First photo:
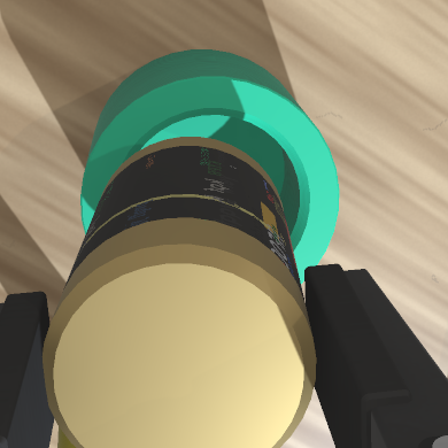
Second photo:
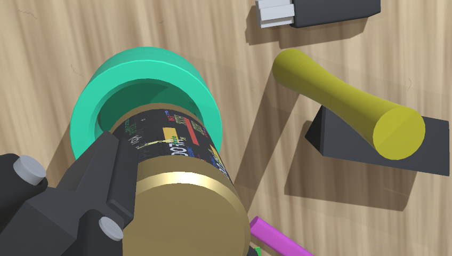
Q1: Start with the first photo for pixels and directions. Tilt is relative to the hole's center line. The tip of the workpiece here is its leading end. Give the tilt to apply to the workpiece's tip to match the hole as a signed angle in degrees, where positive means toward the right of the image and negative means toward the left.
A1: -4.2°
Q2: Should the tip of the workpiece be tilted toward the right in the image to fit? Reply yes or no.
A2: no
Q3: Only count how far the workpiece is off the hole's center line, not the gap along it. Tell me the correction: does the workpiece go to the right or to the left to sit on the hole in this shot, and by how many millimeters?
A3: To the right, 5.3 millimeters
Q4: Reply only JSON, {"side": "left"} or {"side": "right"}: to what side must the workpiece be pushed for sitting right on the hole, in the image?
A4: {"side": "right"}
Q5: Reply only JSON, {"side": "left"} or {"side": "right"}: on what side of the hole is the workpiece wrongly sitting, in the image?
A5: {"side": "left"}
